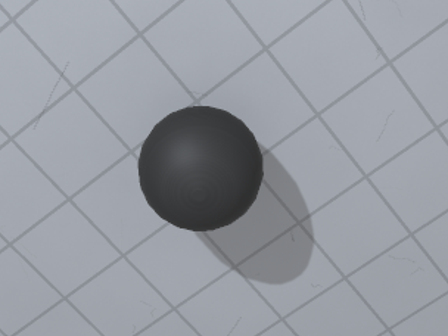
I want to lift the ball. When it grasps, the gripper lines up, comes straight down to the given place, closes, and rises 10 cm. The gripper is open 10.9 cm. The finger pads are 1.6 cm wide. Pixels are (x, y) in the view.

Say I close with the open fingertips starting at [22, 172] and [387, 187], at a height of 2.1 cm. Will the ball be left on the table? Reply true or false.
false
